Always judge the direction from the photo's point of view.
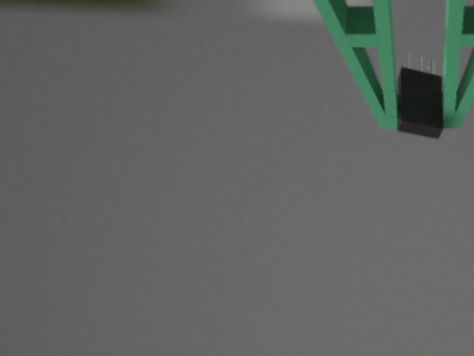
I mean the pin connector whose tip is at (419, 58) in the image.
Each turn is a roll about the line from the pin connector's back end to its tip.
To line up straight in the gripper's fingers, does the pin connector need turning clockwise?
No

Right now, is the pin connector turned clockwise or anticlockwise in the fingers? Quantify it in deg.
16 degrees clockwise

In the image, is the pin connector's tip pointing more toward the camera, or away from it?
Away
